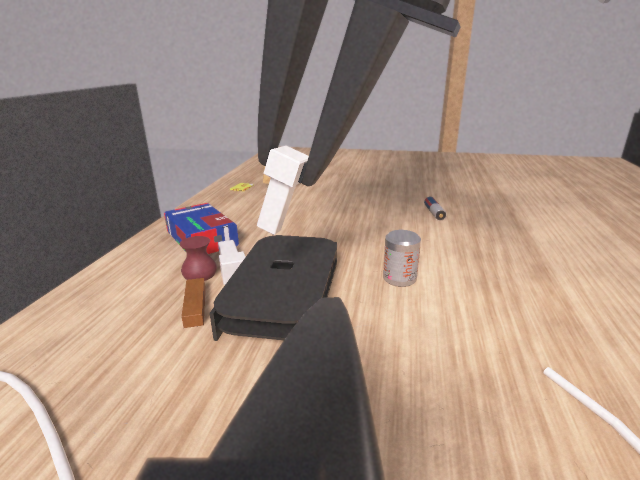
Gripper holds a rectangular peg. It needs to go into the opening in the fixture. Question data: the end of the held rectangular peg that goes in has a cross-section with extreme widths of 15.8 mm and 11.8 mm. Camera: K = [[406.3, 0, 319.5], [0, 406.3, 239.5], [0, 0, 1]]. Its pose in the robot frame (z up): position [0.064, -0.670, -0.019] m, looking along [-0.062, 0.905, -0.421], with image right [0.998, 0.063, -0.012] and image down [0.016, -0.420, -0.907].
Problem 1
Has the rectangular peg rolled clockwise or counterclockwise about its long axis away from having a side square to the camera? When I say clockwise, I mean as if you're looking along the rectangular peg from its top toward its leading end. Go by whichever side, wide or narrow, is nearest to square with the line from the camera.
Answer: clockwise
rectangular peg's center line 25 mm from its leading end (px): (278, 198)
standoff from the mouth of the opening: 45.8 mm

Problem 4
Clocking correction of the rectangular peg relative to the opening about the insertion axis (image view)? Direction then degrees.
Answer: CCW 12.1 deg

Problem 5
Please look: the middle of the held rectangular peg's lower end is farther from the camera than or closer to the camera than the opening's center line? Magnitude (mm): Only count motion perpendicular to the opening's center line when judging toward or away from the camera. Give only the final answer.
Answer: 28.8 mm closer

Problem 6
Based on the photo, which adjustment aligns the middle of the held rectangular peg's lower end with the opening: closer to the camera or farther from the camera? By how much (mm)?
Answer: 28.8 mm farther

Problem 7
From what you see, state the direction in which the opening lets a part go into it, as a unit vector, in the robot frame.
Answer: [0.00, 0.00, -1.00]

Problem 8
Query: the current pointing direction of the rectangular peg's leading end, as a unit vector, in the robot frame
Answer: [-0.34, 0.02, -0.94]
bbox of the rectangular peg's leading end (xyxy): [257, 222, 279, 235]
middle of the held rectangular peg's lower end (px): (268, 228)

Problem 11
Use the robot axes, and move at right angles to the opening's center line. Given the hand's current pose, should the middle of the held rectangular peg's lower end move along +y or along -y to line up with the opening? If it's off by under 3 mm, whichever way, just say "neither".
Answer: +y

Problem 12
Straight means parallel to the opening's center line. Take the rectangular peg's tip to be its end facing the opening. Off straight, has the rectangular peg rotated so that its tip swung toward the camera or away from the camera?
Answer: Away from the camera

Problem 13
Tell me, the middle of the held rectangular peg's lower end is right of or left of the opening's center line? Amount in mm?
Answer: 9.0 mm left

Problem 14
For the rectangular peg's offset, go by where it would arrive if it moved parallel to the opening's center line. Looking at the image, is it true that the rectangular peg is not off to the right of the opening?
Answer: Yes
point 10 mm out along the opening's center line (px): (281, 254)

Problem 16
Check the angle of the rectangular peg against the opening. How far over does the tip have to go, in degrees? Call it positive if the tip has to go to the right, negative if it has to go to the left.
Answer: +19.1°

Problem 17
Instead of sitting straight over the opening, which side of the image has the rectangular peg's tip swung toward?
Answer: Left
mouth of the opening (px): (282, 264)
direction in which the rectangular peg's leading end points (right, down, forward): [-0.32, 0.84, 0.44]
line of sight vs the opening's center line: 61.9°
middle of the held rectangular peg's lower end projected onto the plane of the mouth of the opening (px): (272, 282)
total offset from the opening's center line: 30.1 mm
